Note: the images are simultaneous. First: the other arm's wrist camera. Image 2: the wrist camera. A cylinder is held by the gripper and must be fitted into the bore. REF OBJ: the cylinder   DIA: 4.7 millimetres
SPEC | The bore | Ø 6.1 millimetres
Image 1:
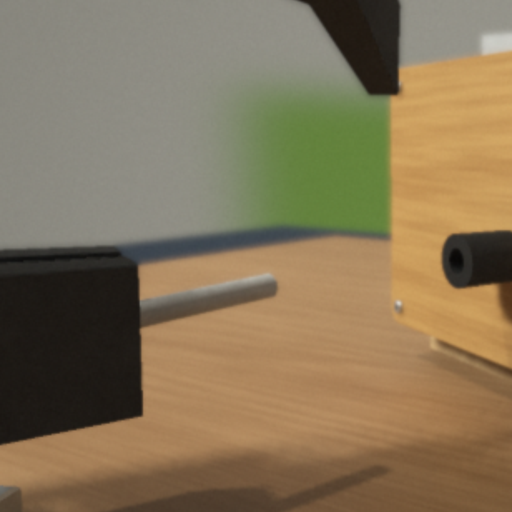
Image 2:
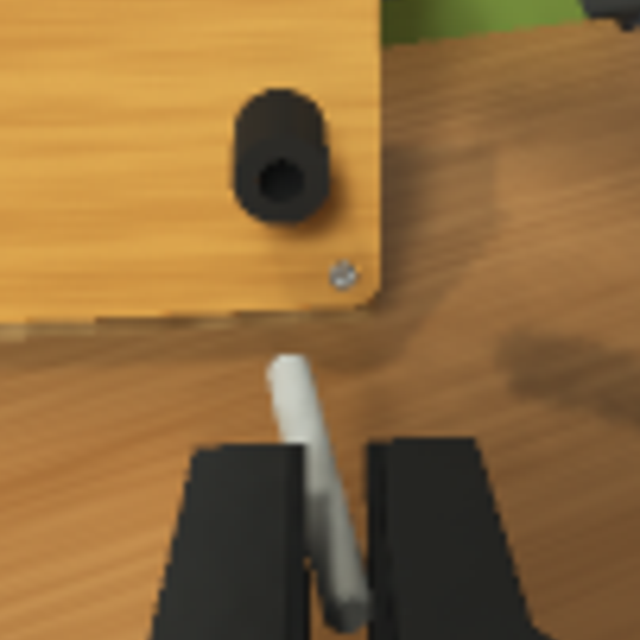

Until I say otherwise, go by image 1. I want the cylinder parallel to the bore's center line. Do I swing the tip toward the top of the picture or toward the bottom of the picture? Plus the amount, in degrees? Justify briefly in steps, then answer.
Tip at [273, 284]
20 mm back along its center line: [164, 308]
If it were straight, that would be at [158, 297]
The difference has a component of 12.2 px toward the bottom of the picture
At about 5.79 px/mm, that's 12.2 / 5.79 = 2.1 mm
Its tail end leans asin(2.1 / 20) = 6° that way, so its tip points toward the top of the picture
Answer: Down, 6°

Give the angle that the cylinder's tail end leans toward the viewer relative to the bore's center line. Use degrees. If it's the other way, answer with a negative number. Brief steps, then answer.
Tip at [273, 284]
20 mm back along its center line: [164, 308]
If it were straight, that would be at [158, 297]
The difference has a component of 3.0 px toward the viewer
At about 1.3 px/mm, that's 3.0 / 1.3 = 2.3 mm
Its tail end leans asin(2.3 / 20) = 7° that way, so its tip points away from the viewer
Answer: 7
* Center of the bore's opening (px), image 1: [456, 261]
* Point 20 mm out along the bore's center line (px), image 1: [378, 269]
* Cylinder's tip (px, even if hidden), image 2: [287, 369]
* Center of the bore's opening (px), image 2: [281, 181]
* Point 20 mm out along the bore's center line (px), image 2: [284, 257]
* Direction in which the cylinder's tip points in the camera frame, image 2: [-0.22, -0.37, 0.91]
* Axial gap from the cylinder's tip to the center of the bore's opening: 42.4 mm
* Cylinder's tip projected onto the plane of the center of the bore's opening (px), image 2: [281, 188]
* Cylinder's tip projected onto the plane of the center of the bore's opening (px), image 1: [456, 265]

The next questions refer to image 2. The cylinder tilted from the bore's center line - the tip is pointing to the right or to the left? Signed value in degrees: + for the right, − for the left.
-8

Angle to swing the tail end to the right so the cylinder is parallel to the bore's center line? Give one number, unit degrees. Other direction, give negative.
-8
